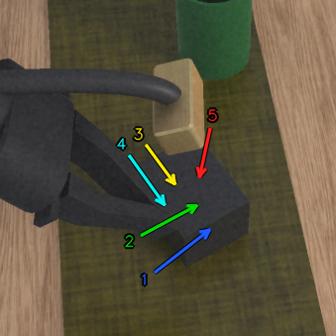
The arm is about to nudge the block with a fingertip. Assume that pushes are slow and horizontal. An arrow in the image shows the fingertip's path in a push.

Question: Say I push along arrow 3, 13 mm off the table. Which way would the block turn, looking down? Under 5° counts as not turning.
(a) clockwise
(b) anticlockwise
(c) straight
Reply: c
